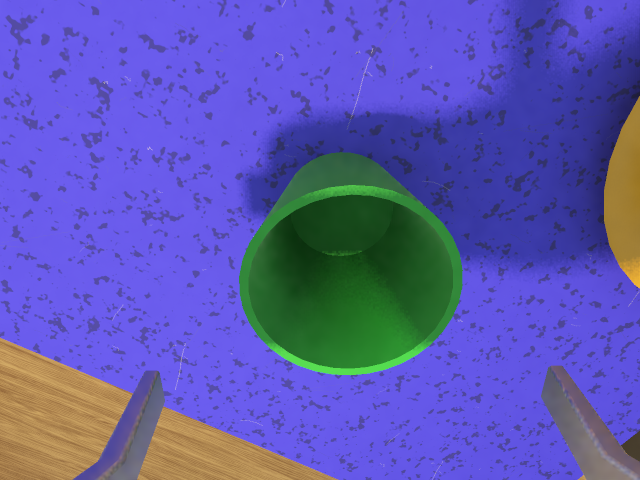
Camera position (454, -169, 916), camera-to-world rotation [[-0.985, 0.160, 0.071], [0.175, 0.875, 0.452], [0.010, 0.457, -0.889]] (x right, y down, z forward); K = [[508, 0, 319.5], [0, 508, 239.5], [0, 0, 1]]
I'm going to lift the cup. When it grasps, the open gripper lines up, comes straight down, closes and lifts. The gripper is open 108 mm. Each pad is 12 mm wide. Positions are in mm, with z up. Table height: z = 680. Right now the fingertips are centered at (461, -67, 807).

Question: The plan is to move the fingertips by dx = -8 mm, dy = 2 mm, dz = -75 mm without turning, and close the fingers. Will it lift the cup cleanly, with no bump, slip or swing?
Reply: Yes

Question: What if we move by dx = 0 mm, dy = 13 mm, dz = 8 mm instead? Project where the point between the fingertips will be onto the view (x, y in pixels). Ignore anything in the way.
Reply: (362, 440)

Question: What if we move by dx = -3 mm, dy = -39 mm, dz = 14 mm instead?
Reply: (346, 298)
